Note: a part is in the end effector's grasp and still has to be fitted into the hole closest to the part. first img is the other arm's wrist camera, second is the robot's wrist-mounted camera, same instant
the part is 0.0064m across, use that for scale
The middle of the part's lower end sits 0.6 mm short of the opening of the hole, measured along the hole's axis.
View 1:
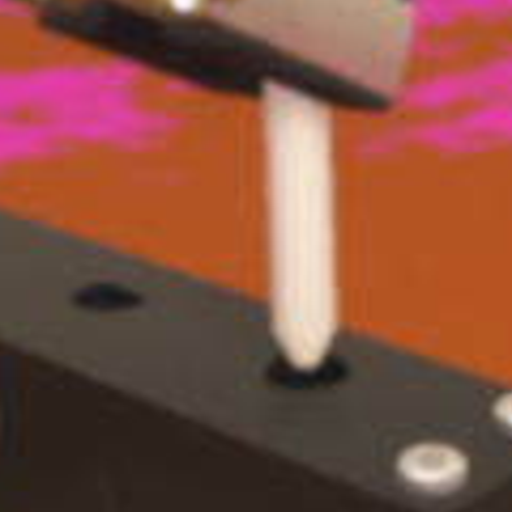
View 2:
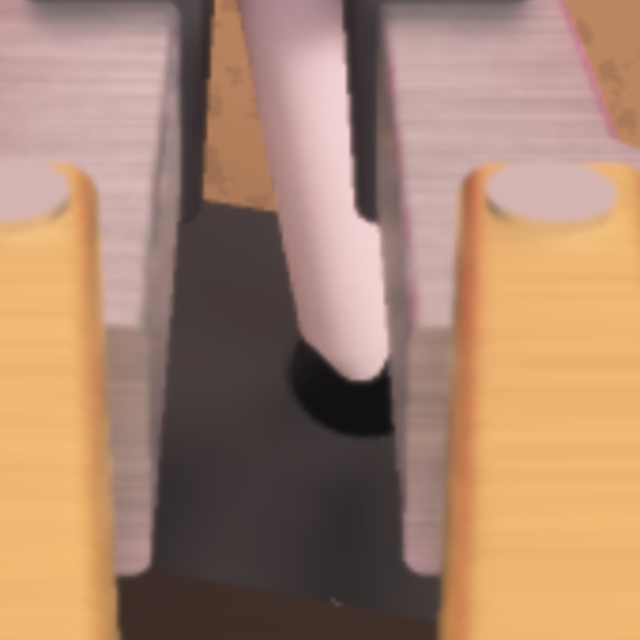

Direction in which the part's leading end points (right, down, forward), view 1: [0.03, 1.00, 0.07]
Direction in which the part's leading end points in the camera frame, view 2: [0.15, 0.87, 0.46]
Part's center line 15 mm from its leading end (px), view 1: (300, 219)
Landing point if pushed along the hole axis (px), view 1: (305, 370)
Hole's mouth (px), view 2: (361, 368)
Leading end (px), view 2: (361, 365)
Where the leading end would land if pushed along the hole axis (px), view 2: (360, 371)
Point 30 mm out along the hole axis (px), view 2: (401, 66)
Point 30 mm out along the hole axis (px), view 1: (294, 89)
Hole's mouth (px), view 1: (306, 369)
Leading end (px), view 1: (305, 364)
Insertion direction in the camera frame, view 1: [0.01, 0.91, 0.42]
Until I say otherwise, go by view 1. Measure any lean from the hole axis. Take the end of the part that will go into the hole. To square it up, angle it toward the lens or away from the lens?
Away from the lens
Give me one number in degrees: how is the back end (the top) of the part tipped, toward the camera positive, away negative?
-21°
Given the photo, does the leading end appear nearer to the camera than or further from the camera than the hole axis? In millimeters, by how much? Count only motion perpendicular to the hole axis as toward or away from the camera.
0.1 mm nearer
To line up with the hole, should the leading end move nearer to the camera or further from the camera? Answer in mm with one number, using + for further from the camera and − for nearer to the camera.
0.1
